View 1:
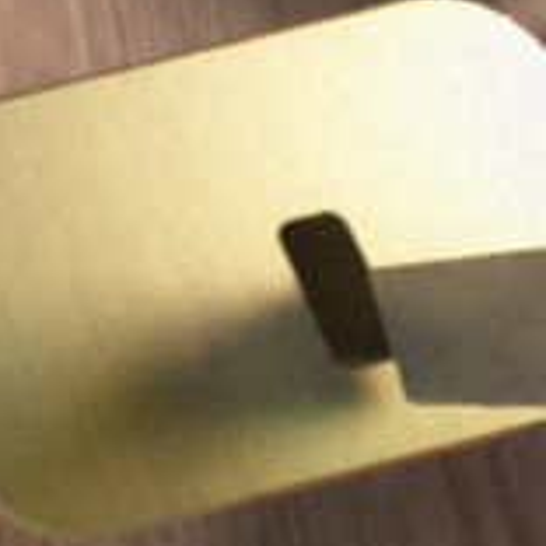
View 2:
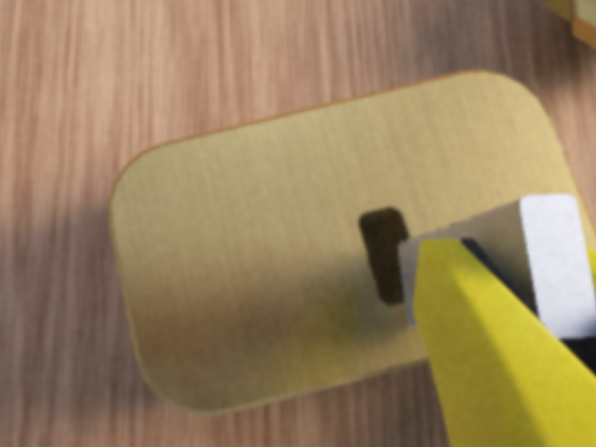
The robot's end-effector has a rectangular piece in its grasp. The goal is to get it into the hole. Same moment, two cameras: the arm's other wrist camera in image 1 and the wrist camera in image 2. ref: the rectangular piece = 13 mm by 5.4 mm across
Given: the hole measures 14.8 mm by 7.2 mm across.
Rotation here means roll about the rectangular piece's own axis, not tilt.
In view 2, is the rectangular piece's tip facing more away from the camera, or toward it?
away

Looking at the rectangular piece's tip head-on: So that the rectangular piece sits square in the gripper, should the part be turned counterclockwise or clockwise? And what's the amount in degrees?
counterclockwise, 3 degrees

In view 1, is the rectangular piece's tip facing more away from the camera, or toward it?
away
